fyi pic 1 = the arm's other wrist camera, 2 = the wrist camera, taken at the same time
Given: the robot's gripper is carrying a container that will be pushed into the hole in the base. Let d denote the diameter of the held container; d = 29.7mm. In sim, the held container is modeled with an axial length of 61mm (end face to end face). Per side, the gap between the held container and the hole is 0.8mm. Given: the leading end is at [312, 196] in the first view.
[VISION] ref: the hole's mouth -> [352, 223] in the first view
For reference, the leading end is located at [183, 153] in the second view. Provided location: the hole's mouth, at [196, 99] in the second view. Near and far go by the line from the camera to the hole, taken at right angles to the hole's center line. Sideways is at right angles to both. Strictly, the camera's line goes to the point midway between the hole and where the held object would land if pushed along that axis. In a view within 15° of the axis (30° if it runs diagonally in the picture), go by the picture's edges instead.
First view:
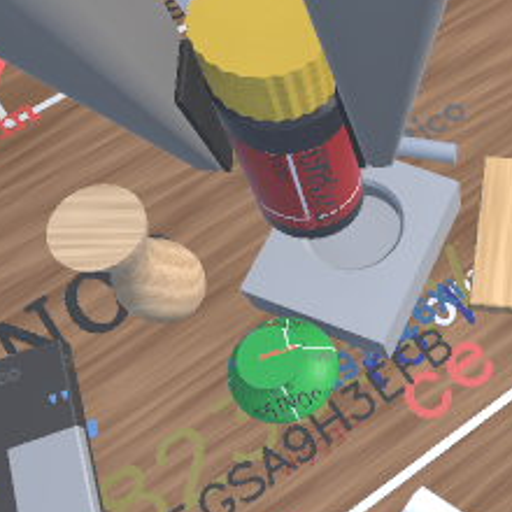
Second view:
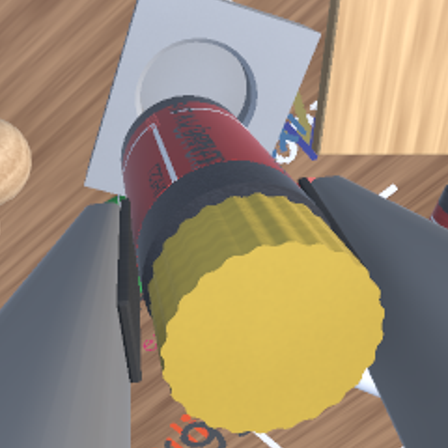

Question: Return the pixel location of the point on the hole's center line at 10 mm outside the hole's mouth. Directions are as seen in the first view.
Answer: [345, 206]

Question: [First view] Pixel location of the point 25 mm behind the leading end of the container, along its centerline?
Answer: [295, 139]

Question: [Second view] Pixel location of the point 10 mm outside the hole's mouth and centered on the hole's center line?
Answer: [201, 110]

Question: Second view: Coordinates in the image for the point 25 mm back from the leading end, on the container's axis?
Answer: [207, 203]

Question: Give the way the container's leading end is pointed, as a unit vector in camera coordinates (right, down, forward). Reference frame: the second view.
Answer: [-0.15, -0.30, 0.94]

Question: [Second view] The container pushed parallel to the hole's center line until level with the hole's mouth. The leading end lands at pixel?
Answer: [175, 119]

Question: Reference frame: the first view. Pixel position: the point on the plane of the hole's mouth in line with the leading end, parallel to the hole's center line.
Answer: [332, 237]

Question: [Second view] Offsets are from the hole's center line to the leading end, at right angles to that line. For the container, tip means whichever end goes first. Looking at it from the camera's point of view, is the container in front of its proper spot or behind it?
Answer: behind

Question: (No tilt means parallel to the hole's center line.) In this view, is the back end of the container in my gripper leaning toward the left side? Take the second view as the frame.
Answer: No

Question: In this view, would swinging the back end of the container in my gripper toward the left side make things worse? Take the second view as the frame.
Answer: No

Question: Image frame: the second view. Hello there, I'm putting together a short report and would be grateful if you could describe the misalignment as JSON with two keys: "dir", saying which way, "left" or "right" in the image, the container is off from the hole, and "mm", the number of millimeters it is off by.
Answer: {"dir": "left", "mm": 7}

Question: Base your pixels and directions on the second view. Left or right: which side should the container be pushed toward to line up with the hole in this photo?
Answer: right

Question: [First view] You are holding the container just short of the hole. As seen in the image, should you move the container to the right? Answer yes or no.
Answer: Yes

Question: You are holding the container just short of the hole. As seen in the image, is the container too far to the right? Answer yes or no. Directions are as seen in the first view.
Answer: No
